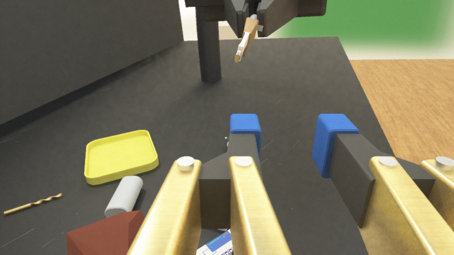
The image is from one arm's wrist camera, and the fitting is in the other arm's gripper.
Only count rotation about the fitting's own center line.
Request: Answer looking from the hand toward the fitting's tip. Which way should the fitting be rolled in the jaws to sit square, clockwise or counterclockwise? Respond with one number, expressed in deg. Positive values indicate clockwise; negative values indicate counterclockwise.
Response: 16
